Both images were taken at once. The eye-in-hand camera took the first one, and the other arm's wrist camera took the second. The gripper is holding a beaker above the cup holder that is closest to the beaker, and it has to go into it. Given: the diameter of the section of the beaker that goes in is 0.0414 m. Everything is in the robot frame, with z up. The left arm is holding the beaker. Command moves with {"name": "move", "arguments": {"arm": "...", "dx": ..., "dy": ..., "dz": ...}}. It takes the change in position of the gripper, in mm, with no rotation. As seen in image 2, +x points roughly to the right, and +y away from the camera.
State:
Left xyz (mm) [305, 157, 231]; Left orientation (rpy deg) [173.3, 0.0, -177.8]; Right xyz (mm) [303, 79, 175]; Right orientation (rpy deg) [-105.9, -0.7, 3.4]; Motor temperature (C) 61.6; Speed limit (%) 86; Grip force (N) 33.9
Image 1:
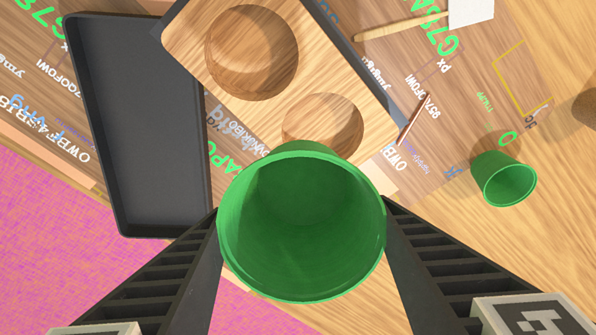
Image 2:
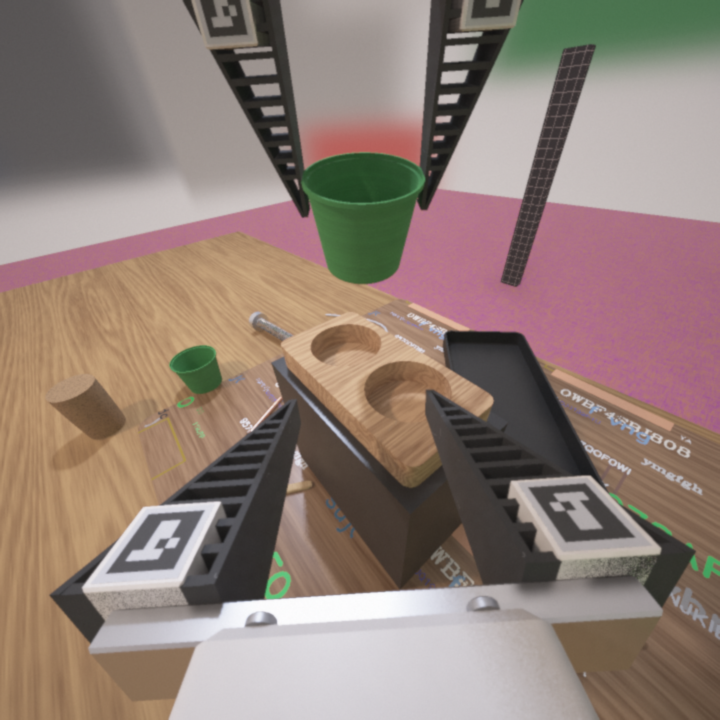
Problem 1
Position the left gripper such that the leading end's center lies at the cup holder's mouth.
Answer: {"name": "move", "arguments": {"arm": "left", "dx": -15, "dy": 2, "dz": -58}}
